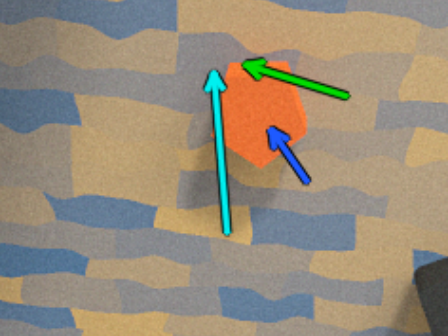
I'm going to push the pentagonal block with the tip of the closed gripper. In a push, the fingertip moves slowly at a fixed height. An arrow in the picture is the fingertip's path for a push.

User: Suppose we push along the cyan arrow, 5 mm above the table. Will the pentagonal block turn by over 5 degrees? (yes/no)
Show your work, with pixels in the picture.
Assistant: The push goes from (227, 232) to (213, 73).
In the picture, it goes mostly up.
The center of mass is at (259, 110).
The push's line passes left of the center of mass.
Pushing up, left of the center of mass, turns it clockwise.
Answer: yes
